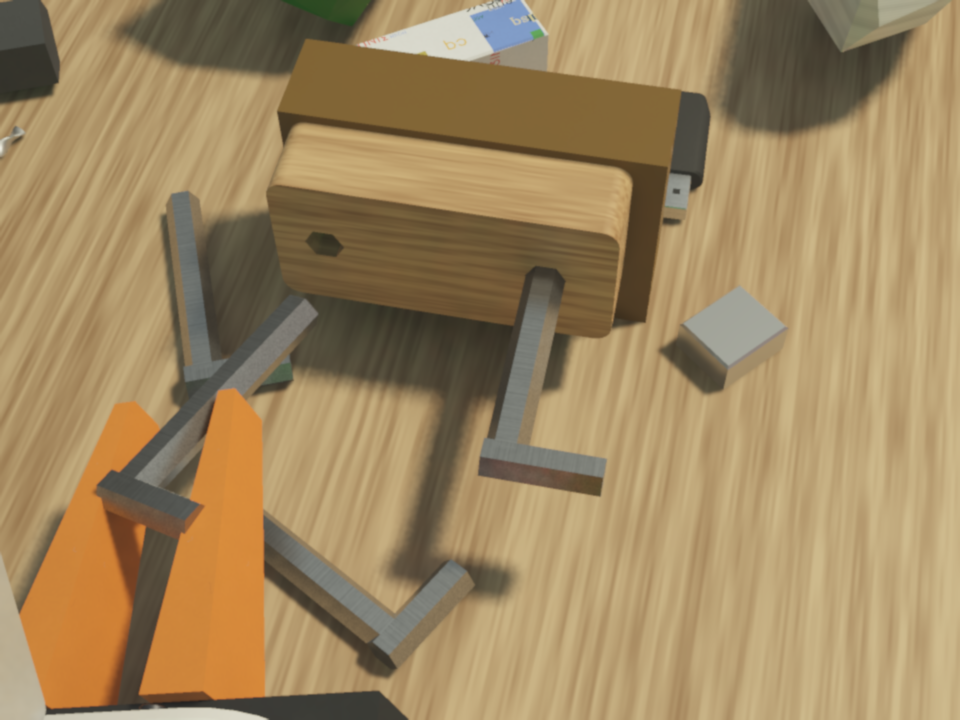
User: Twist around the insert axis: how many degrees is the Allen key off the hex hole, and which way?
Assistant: 17°, counterclockwise
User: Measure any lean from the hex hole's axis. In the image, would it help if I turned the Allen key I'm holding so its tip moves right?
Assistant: No
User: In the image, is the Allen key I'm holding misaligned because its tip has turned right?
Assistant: Yes
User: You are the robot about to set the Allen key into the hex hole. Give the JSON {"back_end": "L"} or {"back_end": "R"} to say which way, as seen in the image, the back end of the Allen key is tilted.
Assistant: {"back_end": "L"}
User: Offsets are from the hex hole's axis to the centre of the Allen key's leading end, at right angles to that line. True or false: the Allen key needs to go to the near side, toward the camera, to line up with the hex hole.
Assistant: True
